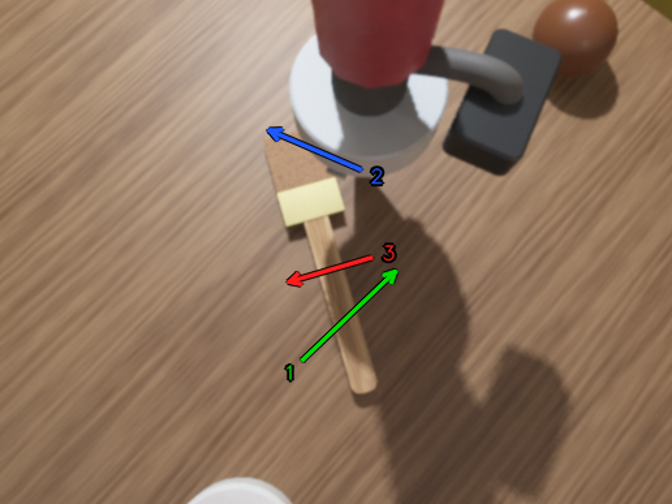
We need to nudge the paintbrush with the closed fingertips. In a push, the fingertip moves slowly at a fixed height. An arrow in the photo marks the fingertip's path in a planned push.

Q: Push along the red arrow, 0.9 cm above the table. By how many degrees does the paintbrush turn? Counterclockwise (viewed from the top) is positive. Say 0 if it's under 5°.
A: -28
